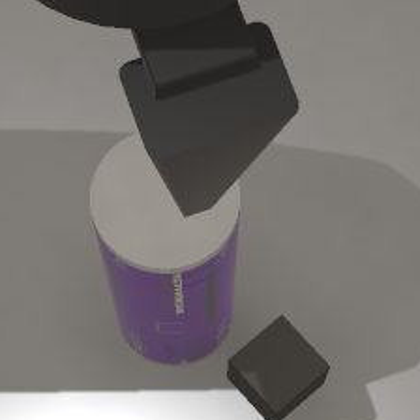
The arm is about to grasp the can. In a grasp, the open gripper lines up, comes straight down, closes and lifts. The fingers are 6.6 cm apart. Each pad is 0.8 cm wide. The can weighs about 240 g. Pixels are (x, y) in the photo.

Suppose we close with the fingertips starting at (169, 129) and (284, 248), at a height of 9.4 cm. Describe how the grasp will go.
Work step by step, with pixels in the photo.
Way in: clear.
The fingers overlap it by 4.0 cm from their tips.
They meet a corner or a slope.
That's too steep for friction to hold.
Answer: It slips out as the fingers close.
